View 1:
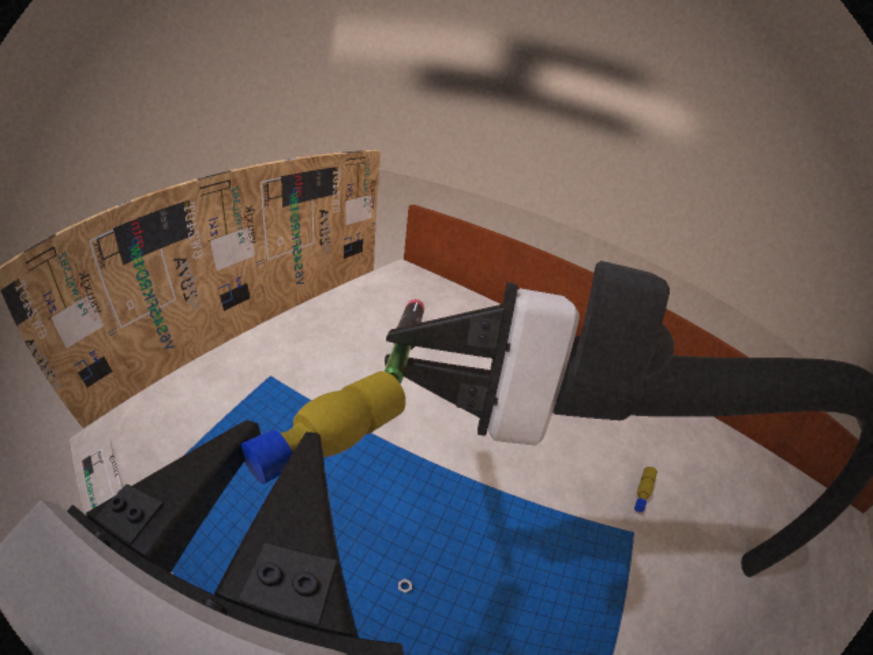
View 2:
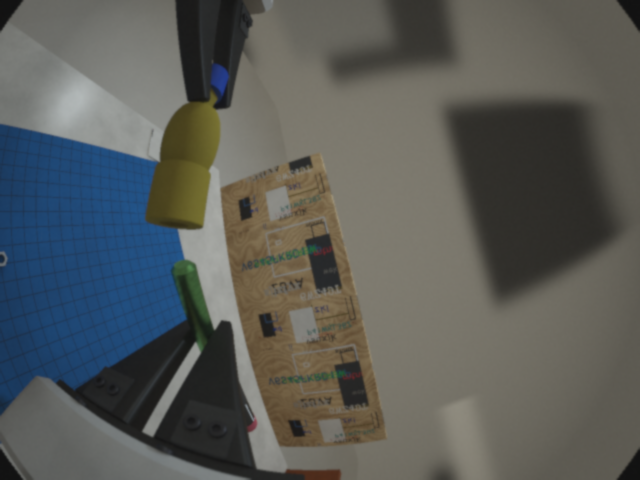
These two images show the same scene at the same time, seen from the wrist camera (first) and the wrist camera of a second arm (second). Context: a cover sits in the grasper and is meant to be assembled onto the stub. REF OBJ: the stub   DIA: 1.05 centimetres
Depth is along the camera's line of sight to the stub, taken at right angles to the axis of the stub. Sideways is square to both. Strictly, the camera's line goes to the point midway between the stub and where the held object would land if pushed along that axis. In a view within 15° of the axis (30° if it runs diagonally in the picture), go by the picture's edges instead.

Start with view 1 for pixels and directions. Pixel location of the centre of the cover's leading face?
(387, 394)

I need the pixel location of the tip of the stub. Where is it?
(392, 378)

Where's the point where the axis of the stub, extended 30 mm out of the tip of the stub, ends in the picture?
(381, 411)

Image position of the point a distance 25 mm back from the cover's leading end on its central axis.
(347, 415)

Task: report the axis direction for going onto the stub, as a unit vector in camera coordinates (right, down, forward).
[0.02, -0.31, 0.95]

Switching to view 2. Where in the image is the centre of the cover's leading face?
(173, 224)

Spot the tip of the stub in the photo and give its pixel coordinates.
(182, 263)

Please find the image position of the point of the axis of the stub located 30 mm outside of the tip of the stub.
(167, 183)

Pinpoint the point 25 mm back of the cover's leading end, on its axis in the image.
(186, 158)

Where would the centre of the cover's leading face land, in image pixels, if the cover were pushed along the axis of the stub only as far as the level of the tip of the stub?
(182, 263)

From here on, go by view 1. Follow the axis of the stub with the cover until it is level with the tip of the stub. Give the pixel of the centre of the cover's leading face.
(392, 378)

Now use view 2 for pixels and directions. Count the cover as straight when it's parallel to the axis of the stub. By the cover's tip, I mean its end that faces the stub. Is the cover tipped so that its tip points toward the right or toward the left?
Its tip points toward the left.

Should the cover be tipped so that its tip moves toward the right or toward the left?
Its tip should move toward the right.

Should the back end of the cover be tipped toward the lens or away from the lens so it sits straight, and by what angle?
Toward the lens, 25.0°

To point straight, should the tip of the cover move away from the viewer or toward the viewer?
away

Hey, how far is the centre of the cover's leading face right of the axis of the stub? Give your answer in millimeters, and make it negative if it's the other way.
+0.1

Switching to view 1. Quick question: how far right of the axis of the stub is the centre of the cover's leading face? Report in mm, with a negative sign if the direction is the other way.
-0.1
